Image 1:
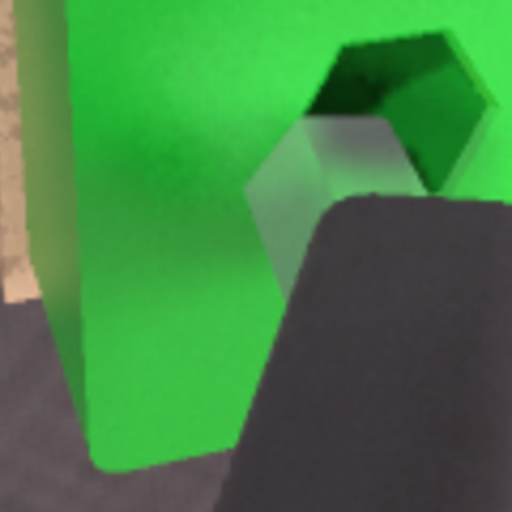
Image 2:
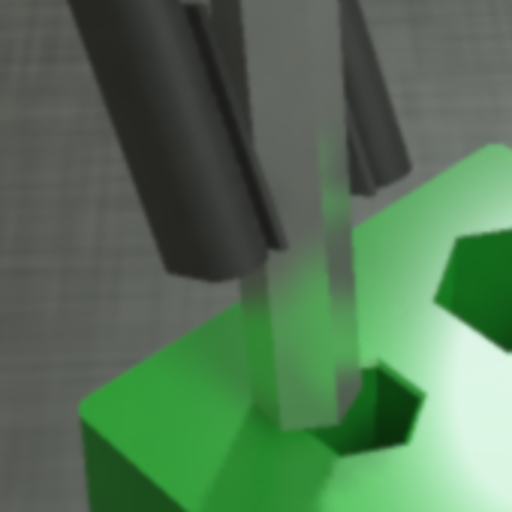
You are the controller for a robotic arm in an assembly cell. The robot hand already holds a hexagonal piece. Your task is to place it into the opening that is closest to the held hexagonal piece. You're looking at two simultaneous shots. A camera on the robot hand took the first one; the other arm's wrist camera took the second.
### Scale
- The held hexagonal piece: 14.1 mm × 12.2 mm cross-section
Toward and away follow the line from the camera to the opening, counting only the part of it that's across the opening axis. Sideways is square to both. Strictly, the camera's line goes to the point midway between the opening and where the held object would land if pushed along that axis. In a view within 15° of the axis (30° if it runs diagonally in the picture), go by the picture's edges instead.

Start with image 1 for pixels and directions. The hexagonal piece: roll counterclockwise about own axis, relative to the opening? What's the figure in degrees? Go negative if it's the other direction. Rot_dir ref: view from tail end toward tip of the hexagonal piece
-8
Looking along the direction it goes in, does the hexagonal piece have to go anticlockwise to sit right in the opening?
Yes
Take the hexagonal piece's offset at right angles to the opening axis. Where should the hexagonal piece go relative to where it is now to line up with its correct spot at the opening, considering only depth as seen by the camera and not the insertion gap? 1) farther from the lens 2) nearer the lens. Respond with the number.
2
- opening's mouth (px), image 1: (395, 125)
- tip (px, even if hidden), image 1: (330, 185)
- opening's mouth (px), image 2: (359, 406)
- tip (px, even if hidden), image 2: (306, 395)
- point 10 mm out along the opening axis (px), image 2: (361, 349)
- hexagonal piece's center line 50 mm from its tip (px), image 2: (279, 72)
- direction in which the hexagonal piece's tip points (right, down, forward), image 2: [0.02, 0.85, 0.53]
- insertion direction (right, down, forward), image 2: [-0.05, 0.83, 0.56]
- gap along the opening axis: 1 mm
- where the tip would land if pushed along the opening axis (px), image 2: (306, 399)
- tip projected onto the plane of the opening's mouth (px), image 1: (328, 182)
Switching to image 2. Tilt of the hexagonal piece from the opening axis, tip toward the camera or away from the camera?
toward
